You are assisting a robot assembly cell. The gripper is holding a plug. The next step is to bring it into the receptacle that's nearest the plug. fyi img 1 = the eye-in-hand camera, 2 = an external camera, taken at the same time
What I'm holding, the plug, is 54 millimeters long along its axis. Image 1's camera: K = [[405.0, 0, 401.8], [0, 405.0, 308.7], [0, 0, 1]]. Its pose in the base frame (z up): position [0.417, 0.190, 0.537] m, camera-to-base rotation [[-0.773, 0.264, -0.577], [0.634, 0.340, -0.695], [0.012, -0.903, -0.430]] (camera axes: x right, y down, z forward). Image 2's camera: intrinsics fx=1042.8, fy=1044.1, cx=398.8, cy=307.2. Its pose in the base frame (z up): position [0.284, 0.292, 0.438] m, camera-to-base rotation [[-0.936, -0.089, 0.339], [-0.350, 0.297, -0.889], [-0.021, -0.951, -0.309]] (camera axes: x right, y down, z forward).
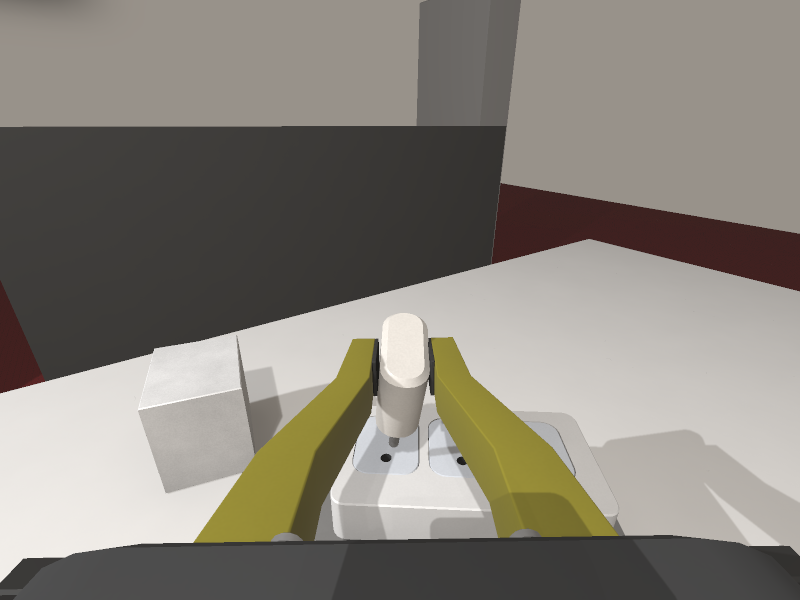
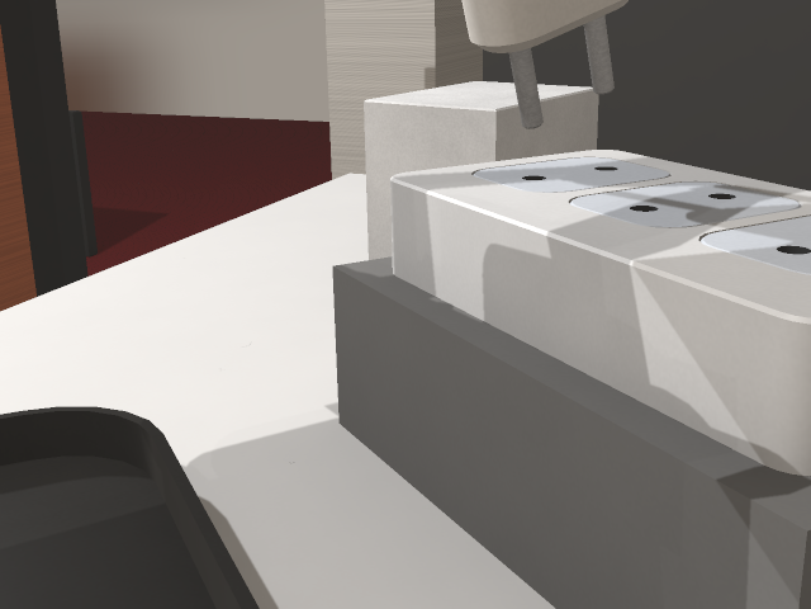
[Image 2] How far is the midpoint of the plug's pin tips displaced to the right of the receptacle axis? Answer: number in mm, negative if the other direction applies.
-1
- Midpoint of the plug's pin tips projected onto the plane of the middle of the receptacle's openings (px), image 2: [567, 177]
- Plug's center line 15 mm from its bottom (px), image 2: [557, 37]
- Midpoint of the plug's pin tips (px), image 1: [394, 424]
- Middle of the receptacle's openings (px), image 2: [570, 173]
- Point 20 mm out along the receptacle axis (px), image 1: [387, 409]
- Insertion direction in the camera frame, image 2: [0.02, 0.95, 0.31]

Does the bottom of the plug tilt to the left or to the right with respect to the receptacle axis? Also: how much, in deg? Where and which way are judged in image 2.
9.9 deg right

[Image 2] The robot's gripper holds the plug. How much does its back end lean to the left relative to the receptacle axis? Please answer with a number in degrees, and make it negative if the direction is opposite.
9.9
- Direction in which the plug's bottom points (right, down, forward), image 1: [-0.09, 0.74, 0.67]
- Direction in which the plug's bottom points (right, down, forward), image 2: [0.23, 0.84, 0.50]
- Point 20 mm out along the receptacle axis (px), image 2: [573, 77]
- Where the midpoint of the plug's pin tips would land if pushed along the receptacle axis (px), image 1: [394, 448]
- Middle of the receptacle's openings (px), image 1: [387, 442]

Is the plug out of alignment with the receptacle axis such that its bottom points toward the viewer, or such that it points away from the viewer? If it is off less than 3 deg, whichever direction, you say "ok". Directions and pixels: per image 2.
Away

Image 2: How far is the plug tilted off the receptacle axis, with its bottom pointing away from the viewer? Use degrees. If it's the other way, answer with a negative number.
14.3

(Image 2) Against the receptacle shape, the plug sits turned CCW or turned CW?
CCW

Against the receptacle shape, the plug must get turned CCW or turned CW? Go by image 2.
CW

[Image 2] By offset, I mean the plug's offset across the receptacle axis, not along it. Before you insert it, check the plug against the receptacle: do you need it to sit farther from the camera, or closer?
Farther

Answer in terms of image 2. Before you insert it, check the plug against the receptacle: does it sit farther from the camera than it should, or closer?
Closer
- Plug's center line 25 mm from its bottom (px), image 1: [398, 391]
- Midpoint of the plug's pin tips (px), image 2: [569, 108]

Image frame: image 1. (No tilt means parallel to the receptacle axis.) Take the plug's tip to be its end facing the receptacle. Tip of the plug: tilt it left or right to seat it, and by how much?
Right by 4.1°

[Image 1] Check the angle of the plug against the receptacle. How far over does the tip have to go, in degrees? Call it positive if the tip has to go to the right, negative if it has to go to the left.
+4.1°

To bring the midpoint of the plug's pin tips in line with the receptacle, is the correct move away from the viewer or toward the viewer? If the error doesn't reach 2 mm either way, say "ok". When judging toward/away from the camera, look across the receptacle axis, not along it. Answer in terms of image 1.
Away

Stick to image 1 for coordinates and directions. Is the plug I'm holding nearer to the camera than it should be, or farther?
It's nearer than it should be.
